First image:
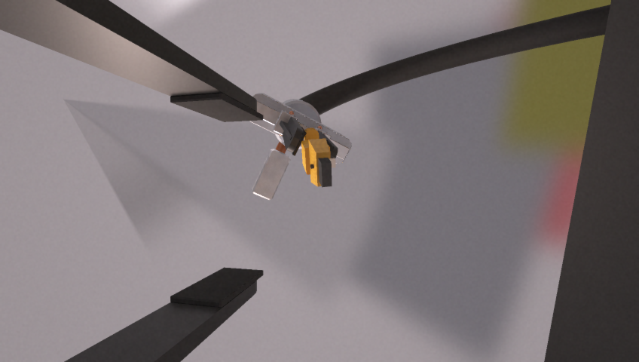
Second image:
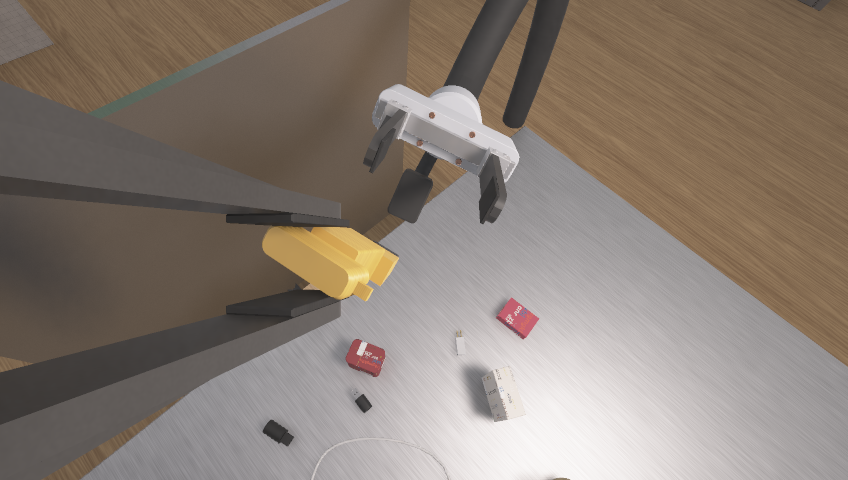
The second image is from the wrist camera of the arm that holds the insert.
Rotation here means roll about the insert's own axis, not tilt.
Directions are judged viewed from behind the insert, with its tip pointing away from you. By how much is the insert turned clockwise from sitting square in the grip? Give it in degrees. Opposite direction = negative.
30
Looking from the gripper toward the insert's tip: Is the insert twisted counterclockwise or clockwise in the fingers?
clockwise
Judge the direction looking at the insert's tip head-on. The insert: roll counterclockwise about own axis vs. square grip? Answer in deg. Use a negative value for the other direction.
30
